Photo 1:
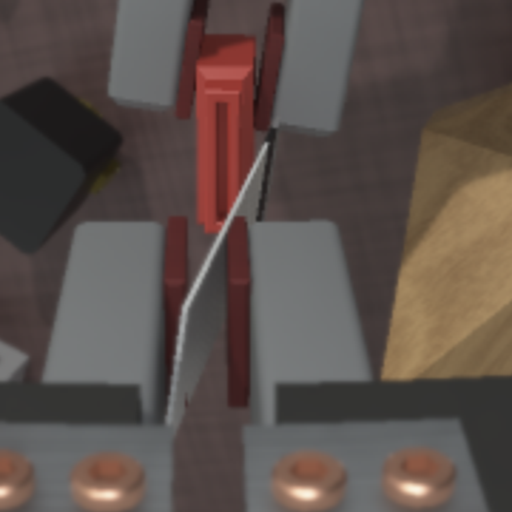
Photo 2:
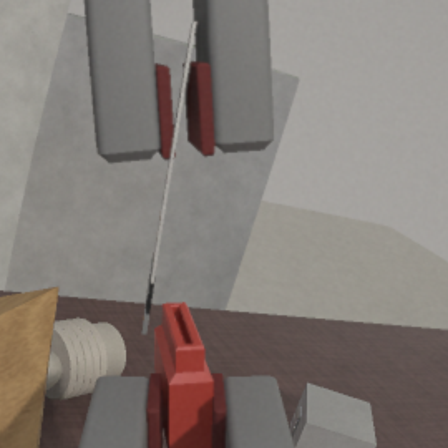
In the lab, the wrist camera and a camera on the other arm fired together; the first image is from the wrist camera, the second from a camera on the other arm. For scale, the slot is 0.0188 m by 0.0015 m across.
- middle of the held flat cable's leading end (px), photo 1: [269, 176]
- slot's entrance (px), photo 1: [222, 164]
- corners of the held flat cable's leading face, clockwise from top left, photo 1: [275, 117], [282, 118], [262, 233], [257, 231]
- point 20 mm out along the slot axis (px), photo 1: [214, 225]
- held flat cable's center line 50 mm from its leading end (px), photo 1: [187, 355]
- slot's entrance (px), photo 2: [181, 323]
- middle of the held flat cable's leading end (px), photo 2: [146, 315]
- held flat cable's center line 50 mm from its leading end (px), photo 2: [188, 54]
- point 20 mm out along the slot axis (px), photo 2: [181, 223]
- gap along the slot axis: 1.6 mm
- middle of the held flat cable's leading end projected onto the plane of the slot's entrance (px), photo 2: [146, 323]
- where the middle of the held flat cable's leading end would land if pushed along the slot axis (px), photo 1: [269, 171]
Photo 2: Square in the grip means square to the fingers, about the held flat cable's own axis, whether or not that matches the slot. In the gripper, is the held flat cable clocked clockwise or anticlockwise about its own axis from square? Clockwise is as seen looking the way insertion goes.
clockwise
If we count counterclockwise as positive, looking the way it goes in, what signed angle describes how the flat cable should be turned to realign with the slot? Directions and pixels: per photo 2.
8°
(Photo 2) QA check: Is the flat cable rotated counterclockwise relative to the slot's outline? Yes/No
No
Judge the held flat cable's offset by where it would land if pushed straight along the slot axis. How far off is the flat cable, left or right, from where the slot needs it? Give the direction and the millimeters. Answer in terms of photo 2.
6.8 mm left
